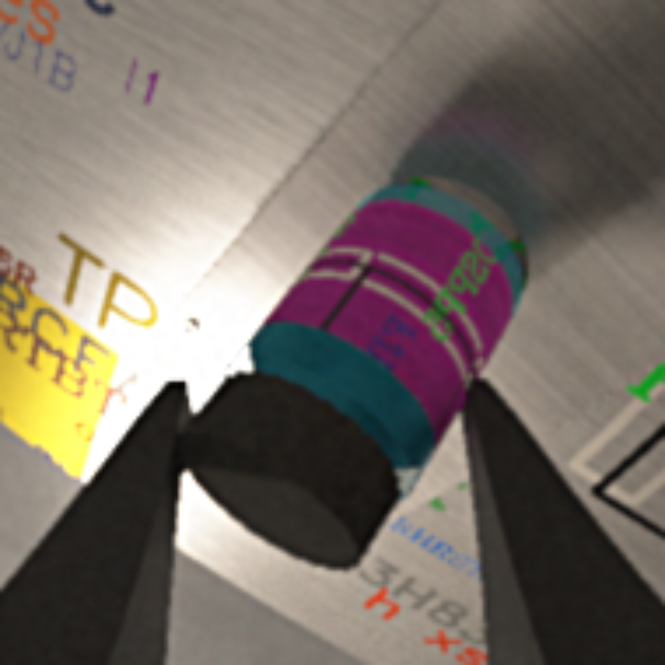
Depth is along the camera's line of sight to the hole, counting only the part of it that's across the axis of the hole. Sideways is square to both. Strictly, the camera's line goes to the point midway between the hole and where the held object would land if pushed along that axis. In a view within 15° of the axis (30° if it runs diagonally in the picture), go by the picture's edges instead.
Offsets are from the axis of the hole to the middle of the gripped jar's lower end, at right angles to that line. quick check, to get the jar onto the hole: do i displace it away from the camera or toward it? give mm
away from the camera, 6 mm
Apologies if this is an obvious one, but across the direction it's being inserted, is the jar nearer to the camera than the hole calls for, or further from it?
nearer
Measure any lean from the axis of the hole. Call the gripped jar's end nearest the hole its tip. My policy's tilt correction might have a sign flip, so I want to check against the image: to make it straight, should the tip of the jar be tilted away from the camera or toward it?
The tip should be tilted away from the camera.
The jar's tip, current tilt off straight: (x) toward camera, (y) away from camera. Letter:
x
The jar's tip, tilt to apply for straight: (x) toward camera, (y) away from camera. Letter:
y
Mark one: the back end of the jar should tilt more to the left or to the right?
right
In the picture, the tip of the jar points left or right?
right
